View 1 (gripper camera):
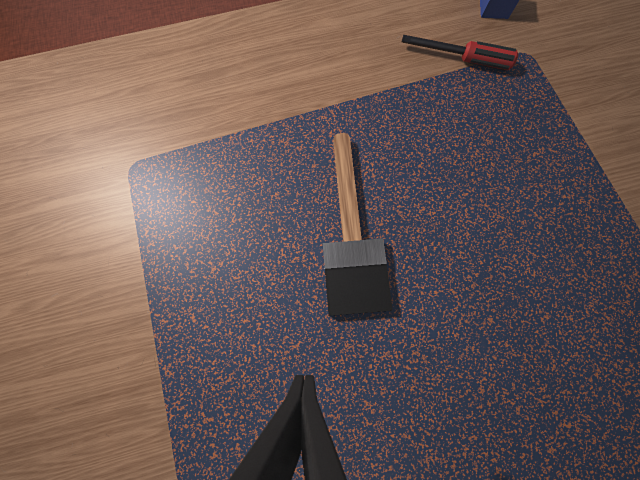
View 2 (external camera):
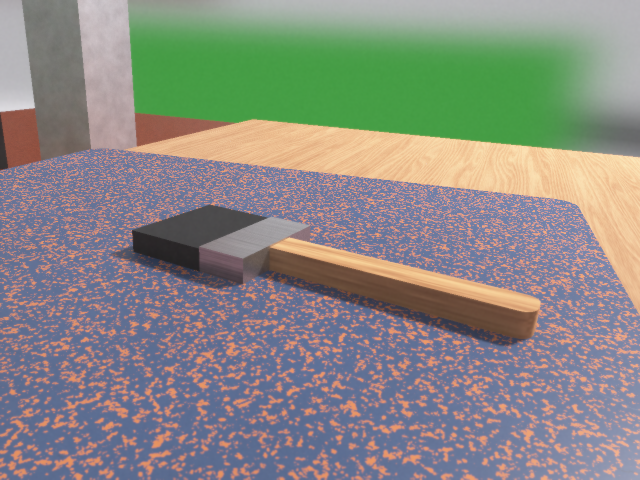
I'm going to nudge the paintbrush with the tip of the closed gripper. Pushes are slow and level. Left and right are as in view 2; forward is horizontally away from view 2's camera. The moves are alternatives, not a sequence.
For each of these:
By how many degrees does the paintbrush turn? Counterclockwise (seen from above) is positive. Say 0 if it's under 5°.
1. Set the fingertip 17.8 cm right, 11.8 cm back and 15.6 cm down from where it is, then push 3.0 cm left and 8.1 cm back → -27
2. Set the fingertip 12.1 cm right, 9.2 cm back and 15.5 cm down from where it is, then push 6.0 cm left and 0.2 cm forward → 0
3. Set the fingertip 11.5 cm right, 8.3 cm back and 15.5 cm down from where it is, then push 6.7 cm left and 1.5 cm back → 0
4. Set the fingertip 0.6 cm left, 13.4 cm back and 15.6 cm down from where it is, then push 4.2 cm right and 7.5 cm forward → -21
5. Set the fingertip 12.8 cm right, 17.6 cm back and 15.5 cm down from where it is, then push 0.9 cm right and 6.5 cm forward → 17
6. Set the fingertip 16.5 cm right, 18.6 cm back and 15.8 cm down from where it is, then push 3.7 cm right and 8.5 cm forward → 28
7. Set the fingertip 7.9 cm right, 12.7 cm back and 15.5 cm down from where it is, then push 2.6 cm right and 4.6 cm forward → 26
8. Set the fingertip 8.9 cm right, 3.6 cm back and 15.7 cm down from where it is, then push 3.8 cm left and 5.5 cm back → 20
